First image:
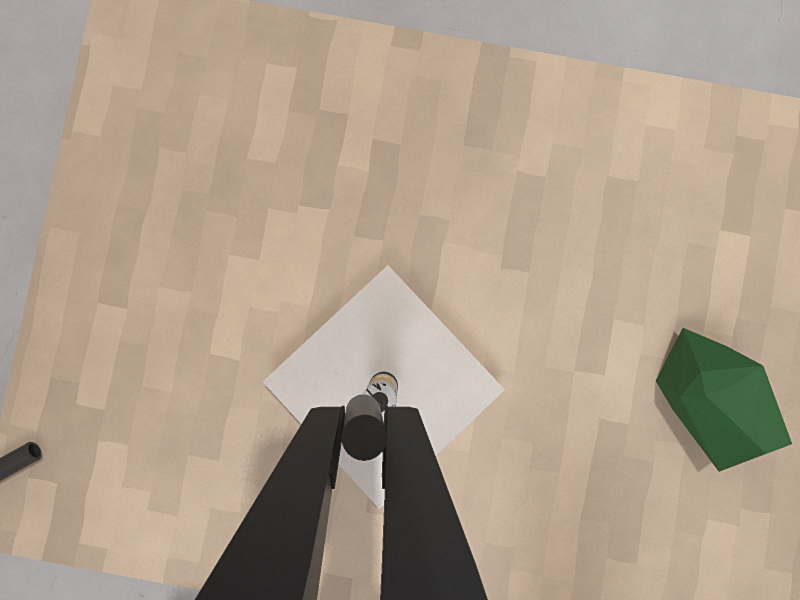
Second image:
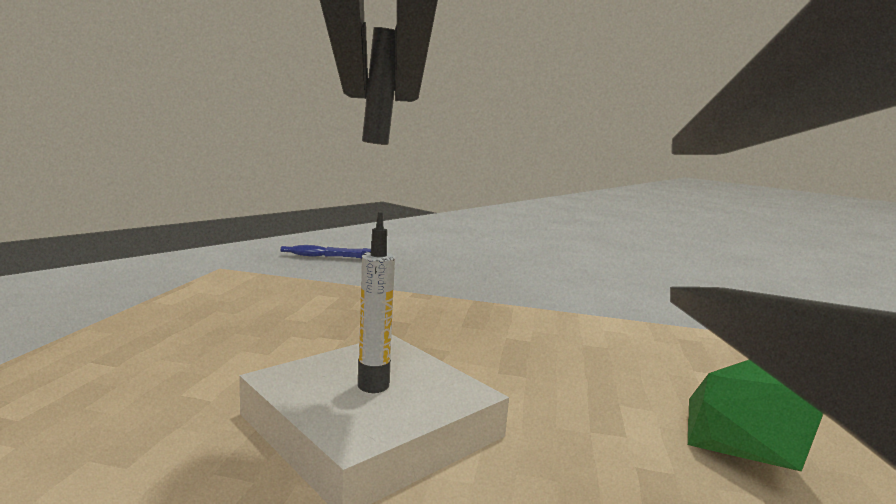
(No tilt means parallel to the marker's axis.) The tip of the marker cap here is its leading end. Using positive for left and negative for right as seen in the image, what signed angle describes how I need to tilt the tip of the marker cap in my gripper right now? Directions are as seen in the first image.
-4°

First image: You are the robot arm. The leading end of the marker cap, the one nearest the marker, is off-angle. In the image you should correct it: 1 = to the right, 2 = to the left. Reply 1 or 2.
1

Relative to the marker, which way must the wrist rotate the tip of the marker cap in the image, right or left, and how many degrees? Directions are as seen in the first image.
Right, 4 degrees

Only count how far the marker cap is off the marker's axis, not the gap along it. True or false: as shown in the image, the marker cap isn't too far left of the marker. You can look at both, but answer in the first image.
False

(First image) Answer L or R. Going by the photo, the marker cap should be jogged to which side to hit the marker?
R

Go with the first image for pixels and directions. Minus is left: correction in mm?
3.1 mm

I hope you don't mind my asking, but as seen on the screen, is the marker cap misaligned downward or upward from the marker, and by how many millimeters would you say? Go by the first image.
Upward, 2.1 mm

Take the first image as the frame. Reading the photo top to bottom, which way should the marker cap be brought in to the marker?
Toward the bottom
